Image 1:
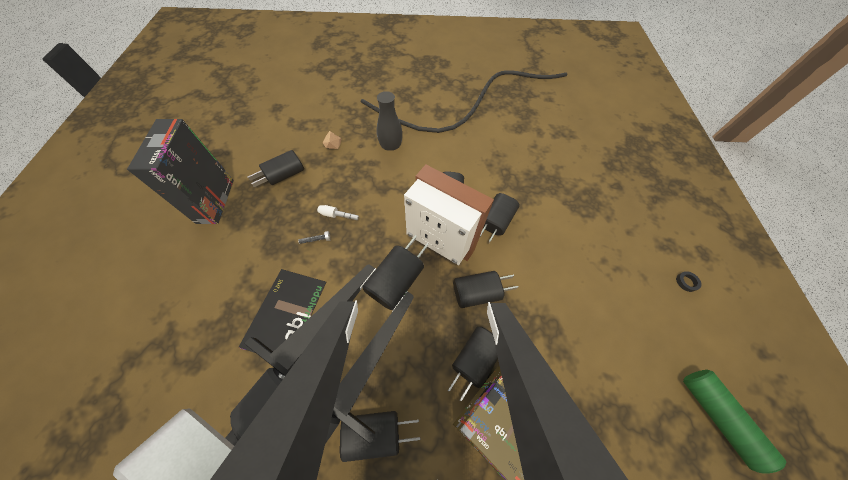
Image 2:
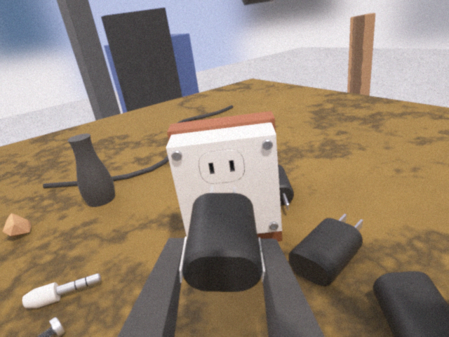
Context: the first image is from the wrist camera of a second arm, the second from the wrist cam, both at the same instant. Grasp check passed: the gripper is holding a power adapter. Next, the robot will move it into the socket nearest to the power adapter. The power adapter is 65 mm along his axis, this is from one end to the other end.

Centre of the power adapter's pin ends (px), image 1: (421, 240)
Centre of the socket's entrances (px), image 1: (433, 222)
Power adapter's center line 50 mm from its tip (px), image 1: (388, 284)
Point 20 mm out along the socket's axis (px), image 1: (420, 238)
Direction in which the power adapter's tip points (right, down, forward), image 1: [0.55, -0.73, 0.40]
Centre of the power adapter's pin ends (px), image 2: (223, 191)
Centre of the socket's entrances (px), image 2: (221, 167)
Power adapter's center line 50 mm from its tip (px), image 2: (222, 249)
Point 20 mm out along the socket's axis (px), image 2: (221, 182)
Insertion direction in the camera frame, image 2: [0.00, -0.45, 0.89]
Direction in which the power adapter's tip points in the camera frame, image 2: [0.00, -0.45, 0.89]
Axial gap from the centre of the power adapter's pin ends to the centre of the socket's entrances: 18.7 mm
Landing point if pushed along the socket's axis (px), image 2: (223, 175)
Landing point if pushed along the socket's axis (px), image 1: (432, 225)
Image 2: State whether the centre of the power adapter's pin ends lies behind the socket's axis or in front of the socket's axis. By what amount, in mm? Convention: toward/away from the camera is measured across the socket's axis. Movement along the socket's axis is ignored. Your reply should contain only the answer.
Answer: Behind, 6.0 mm
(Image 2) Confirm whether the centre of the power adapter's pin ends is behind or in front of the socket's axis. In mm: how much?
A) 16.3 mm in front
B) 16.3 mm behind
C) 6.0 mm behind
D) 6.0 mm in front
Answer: C
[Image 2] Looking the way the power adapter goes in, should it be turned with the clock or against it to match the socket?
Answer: Against it
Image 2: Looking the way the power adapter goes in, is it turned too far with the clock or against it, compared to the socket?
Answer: With it
